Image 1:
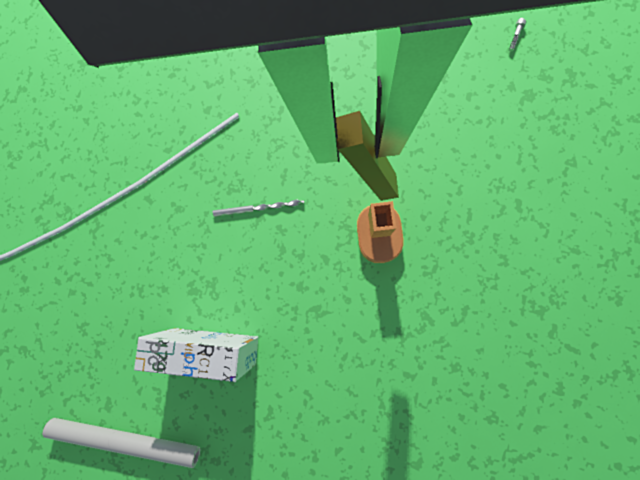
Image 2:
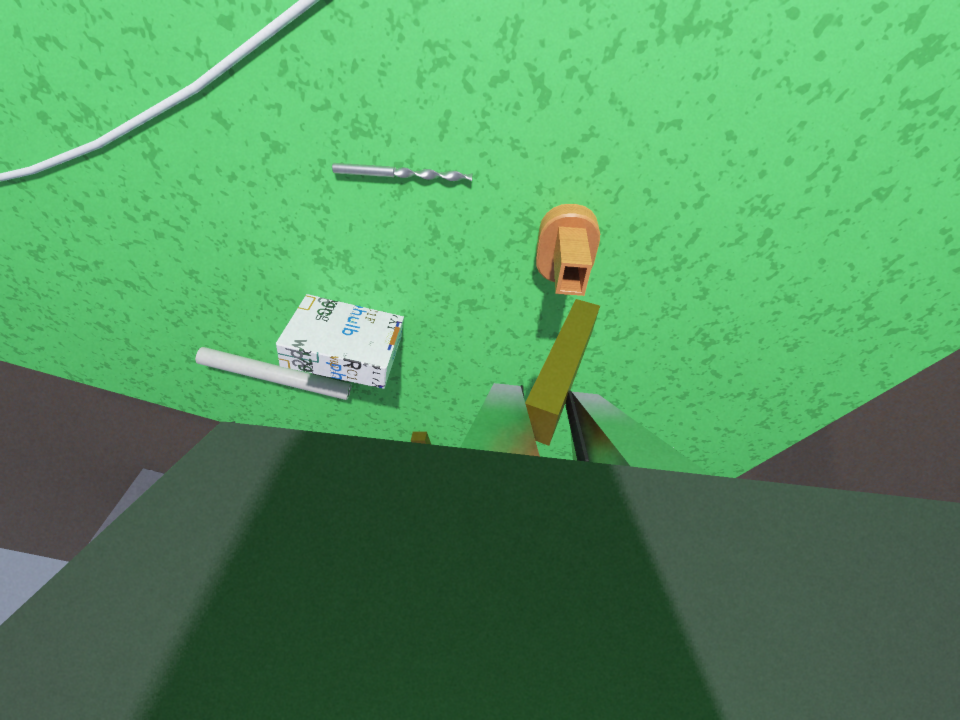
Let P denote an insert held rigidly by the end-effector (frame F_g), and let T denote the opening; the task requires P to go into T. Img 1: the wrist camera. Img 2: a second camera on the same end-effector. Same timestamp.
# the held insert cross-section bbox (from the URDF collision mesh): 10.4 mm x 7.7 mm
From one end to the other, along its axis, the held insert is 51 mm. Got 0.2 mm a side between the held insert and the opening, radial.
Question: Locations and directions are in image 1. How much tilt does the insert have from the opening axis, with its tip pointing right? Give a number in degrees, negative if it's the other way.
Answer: 18
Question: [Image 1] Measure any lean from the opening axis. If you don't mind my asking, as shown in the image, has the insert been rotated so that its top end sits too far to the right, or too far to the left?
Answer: Its top end sits 18° too far to the left.
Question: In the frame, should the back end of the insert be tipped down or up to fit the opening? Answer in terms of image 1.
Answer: down
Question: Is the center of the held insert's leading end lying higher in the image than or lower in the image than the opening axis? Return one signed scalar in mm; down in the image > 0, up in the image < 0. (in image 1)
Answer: -6.3
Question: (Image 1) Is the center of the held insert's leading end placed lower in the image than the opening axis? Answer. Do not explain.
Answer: no
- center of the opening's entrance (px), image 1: (383, 216)
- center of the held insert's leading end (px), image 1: (388, 187)
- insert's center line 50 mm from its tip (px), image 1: (349, 131)
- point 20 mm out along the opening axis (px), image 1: (387, 207)
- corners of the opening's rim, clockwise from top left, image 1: (373, 206), (390, 204), (393, 225), (376, 227)
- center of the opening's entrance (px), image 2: (573, 279)
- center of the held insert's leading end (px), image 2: (584, 316)
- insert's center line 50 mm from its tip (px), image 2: (538, 422)
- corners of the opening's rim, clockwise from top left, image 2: (565, 266), (587, 268), (581, 292), (560, 290)
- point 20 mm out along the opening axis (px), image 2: (577, 313)
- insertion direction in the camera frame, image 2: [0.09, -0.70, 0.70]
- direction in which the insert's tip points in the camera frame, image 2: [0.39, -0.56, 0.74]
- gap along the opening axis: 29.3 mm
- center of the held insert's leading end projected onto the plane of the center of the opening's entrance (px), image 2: (577, 265)
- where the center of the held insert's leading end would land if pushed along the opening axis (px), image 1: (382, 203)
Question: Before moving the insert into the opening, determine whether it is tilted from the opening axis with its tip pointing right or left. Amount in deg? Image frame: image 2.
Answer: right, 15 degrees
